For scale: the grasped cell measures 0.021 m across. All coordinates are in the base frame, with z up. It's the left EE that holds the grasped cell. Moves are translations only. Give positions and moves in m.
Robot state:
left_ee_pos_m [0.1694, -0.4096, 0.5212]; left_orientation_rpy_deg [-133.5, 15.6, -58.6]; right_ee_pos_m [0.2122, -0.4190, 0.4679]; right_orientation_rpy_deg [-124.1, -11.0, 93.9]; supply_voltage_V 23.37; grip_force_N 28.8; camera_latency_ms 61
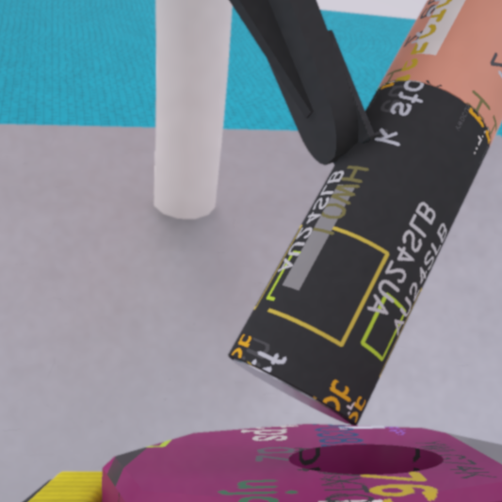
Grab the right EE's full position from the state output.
[0.2122, -0.4190, 0.4679]

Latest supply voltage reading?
23.37 V
